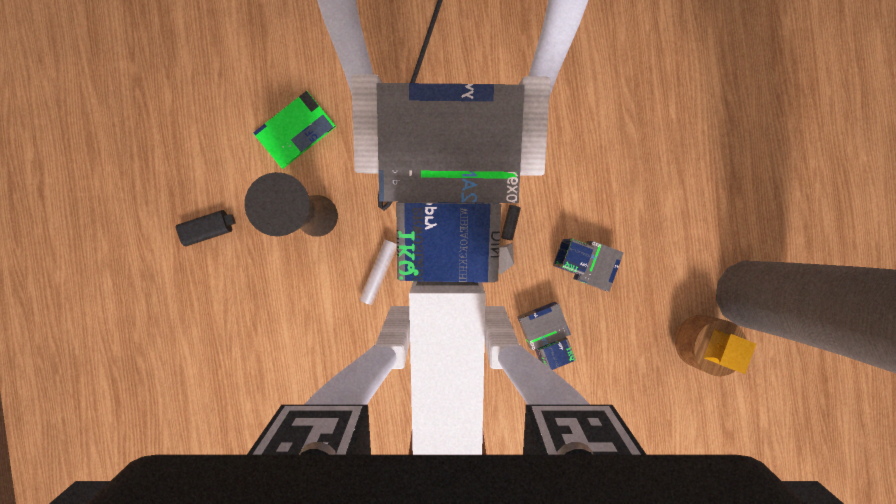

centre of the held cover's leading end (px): (448, 269)
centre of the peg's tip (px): (447, 277)
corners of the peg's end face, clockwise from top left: (420, 269), (474, 269), (478, 285), (415, 285)
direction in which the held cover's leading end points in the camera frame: [-0.01, 0.98, 0.19]
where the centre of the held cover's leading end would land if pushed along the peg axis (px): (448, 278)
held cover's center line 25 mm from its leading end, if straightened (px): (448, 197)

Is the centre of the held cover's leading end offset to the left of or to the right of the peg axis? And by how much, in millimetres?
0 mm

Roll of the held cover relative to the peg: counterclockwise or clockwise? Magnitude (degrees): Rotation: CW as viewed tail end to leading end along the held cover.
clockwise, 1 degree

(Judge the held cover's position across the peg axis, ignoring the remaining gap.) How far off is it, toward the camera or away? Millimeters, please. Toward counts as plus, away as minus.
+2 mm

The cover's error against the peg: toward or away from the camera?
Toward

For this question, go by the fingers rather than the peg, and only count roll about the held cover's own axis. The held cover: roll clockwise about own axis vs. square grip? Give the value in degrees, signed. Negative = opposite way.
0
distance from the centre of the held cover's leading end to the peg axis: 2 mm
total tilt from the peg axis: 1 degree
